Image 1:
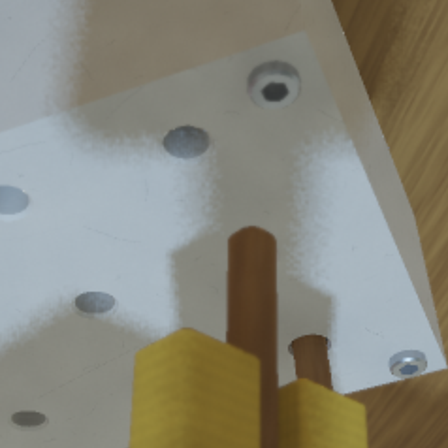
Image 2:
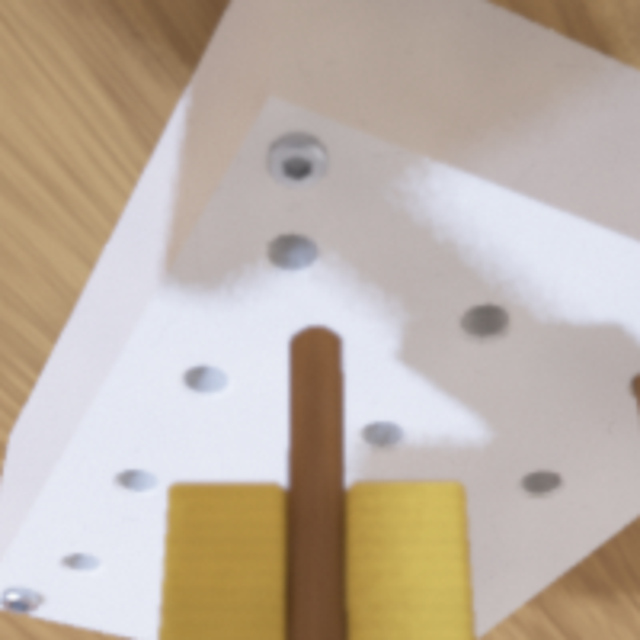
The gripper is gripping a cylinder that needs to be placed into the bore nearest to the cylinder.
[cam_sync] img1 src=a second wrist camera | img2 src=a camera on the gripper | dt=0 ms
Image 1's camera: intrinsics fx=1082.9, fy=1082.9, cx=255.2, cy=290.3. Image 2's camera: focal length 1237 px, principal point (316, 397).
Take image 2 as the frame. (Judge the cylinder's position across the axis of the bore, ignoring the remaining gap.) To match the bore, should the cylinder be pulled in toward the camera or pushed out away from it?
Pushed out
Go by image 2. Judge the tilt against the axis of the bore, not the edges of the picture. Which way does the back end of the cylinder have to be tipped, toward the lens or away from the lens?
Toward the lens
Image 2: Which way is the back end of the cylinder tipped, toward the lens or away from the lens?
Away from the lens
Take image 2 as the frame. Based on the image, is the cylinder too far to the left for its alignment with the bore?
No
